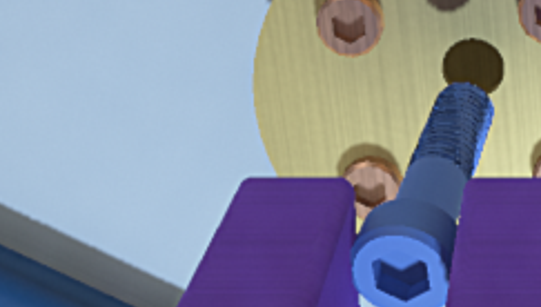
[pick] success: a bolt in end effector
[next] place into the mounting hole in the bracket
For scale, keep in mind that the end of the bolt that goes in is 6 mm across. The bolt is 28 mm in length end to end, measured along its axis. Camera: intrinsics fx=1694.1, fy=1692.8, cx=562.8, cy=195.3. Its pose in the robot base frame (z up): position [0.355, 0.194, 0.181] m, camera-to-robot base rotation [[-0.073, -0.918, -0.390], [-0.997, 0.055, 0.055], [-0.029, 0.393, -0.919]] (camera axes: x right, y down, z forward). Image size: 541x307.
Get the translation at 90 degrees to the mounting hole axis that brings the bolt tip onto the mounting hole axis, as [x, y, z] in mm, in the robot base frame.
[0.6, -0.1, 0.0]
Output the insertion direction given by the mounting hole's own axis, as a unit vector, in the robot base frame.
[0.00, 0.00, -1.00]
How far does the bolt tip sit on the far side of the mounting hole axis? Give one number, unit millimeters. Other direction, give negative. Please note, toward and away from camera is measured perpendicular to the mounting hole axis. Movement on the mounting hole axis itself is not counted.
+1
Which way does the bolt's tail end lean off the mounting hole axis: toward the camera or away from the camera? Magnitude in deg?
Away, 11 deg
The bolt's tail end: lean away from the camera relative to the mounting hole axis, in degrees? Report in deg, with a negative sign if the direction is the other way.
+11
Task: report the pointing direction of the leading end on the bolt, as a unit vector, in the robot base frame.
[0.16, -0.13, -0.98]
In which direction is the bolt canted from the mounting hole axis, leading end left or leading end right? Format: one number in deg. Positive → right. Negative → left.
+4
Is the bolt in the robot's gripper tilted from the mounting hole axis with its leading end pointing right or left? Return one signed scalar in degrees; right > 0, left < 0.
+4
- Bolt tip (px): [464, 108]
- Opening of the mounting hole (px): [473, 68]
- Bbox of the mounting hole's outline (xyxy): [441, 38, 504, 98]
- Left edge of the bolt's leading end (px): [435, 100]
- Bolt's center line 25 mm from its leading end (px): [408, 256]
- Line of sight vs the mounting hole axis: 19 deg
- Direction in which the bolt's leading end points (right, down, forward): [0.14, -0.54, 0.83]
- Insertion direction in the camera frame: [0.03, -0.39, 0.92]
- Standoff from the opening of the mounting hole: 10 mm
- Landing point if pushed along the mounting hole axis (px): [473, 73]
